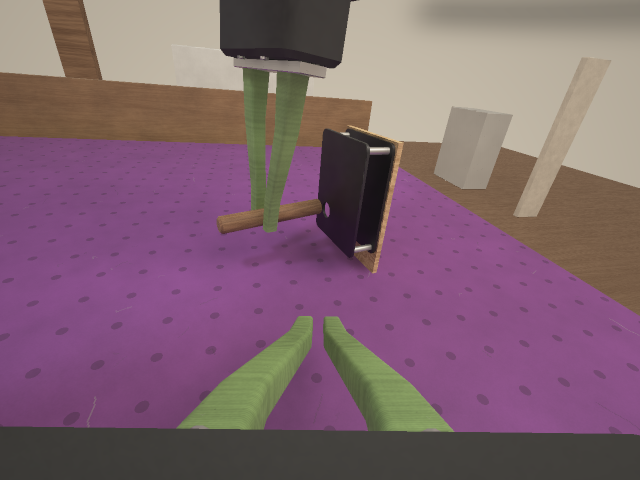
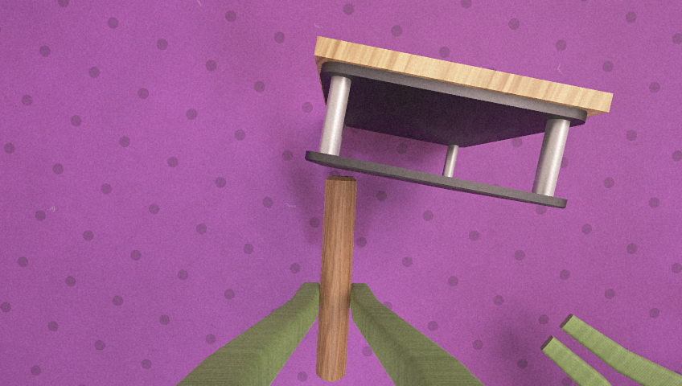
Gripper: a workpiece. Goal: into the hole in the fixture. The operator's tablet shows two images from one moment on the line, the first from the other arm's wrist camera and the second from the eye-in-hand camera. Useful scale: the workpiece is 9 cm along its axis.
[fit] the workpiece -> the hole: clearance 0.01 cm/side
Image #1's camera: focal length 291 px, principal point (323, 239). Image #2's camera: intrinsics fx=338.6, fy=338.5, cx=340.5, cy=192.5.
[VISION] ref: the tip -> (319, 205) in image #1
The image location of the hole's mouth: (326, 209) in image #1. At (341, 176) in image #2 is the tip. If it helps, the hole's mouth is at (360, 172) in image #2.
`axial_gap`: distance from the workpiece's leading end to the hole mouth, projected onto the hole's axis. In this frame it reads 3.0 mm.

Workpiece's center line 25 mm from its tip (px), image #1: (294, 210)
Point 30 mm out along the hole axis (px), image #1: (294, 213)
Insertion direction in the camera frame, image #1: [0.89, -0.15, 0.42]
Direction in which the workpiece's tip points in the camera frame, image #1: [0.83, -0.22, 0.51]
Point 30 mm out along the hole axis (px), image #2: (347, 239)
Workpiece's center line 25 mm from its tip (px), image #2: (338, 233)
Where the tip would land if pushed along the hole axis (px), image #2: (342, 169)
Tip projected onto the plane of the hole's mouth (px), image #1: (322, 205)
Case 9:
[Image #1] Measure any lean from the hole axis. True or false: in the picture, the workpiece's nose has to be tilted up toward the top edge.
False
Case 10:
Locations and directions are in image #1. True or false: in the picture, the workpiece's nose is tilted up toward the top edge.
True
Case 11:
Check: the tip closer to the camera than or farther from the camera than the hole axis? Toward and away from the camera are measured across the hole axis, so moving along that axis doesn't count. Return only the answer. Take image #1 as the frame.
Farther
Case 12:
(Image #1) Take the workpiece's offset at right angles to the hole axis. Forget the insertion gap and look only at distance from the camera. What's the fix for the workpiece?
Move it toward the camera.
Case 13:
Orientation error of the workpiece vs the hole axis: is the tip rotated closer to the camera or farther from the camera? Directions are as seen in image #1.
Farther
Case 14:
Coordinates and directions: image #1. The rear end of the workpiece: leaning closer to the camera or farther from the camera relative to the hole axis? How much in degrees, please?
6 degrees closer
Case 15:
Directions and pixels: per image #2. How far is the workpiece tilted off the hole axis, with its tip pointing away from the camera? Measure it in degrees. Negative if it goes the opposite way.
-1
